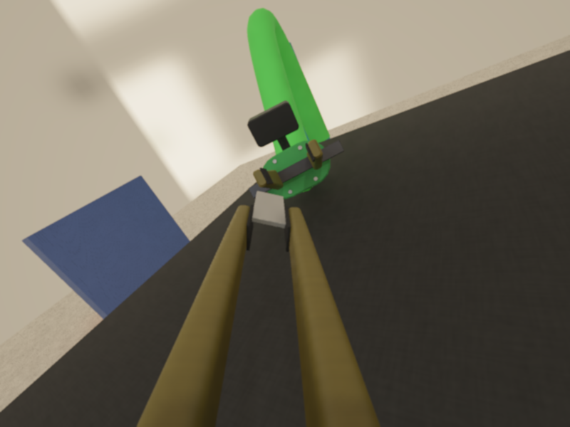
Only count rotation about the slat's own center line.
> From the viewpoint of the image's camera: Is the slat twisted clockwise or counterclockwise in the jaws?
clockwise
